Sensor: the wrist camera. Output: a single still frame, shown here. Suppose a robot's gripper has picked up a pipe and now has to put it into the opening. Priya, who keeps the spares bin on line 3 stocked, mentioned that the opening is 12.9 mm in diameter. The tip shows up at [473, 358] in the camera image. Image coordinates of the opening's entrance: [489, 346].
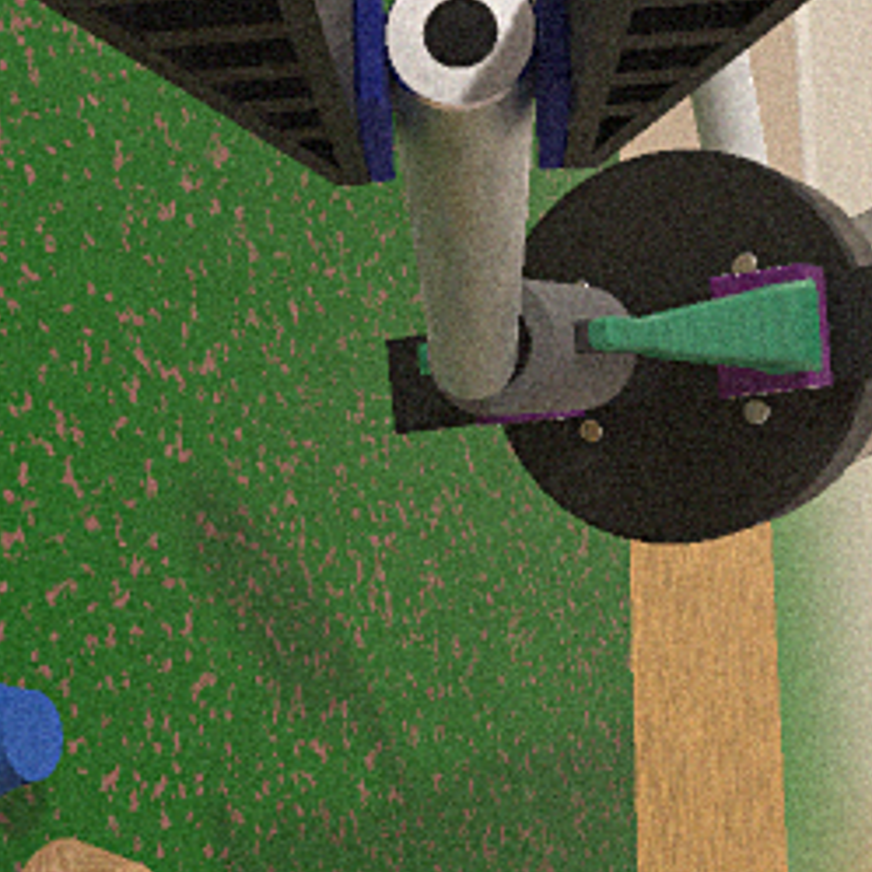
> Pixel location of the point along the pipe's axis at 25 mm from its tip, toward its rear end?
[471, 313]
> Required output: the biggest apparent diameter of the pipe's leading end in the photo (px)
85
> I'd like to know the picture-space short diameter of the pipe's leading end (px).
82
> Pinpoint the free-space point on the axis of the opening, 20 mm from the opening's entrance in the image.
[432, 344]
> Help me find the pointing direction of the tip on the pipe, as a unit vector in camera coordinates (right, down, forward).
[0.11, 0.06, 0.99]
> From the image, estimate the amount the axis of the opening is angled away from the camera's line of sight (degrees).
23
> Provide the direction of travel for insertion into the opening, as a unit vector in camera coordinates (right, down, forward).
[0.50, -0.15, 0.86]
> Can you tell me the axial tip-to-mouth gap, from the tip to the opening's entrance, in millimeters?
7.5
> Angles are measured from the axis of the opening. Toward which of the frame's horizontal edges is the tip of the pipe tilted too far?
Toward the bottom edge
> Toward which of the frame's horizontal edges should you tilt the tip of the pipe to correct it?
Toward the top edge
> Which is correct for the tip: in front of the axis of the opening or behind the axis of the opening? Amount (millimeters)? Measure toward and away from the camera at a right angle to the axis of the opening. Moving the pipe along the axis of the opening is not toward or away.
0.8 mm in front
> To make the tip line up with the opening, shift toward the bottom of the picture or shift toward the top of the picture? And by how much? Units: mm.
1.8 mm up
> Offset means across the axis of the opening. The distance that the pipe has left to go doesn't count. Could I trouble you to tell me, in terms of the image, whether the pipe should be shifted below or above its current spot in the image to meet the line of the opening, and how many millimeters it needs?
Above, 1.8 mm
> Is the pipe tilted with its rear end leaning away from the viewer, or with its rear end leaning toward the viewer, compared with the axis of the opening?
Toward
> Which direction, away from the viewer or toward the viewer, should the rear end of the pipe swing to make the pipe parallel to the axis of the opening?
Away
